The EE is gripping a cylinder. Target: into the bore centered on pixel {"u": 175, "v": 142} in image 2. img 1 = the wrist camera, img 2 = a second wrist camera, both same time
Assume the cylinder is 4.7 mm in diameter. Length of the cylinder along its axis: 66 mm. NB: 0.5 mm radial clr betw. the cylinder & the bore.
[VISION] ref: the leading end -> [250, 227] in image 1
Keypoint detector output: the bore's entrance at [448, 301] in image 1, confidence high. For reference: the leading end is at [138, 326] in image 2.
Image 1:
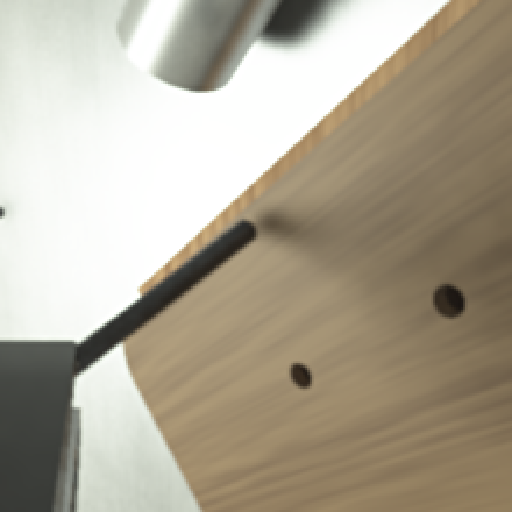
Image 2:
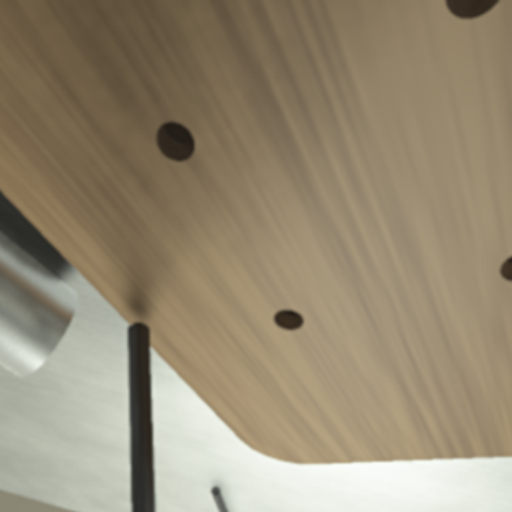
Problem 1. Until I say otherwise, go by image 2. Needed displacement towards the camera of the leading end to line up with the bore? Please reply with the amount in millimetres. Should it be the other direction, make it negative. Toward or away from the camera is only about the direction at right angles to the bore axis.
39.7

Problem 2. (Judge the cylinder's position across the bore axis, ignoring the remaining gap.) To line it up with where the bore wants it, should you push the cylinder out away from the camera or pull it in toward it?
Pull in

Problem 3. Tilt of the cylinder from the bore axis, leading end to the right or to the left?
Left

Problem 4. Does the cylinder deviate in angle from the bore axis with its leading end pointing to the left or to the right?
Left
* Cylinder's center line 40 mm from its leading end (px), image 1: [89, 351]
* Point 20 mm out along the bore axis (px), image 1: [372, 343]
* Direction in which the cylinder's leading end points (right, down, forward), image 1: [0.74, -0.59, 0.33]
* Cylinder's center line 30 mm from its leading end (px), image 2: [142, 463]
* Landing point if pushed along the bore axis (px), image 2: [141, 318]
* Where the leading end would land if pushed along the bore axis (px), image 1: [258, 224]

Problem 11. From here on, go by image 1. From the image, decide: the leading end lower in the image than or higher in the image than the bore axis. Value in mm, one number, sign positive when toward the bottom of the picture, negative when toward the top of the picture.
-25.2

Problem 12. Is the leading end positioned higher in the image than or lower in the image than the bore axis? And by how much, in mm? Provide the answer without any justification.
Higher, 25.2 mm
